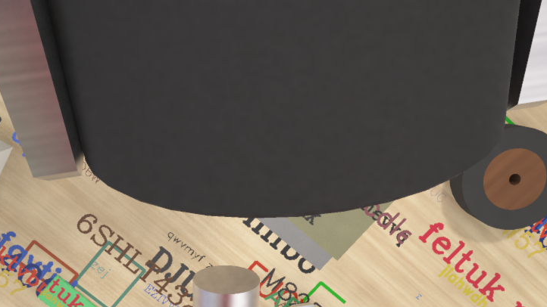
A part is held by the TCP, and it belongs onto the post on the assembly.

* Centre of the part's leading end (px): (285, 124)
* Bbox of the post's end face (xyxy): [192, 265, 259, 294]
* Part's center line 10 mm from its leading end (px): (280, 40)
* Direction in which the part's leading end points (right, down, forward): [0.11, 0.87, 0.48]
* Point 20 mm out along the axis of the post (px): (230, 116)
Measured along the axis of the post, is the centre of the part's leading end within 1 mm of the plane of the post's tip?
No
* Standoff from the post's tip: 18 mm
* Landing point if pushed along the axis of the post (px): (277, 261)
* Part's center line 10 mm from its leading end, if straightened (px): (289, 38)
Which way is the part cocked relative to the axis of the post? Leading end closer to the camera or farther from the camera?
Farther
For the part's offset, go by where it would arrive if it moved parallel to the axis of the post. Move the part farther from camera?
No
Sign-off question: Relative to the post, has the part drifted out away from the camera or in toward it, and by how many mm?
Out away from the camera, 6 mm
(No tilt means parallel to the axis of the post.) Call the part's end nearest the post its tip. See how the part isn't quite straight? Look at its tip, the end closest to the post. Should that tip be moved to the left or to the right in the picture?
Left
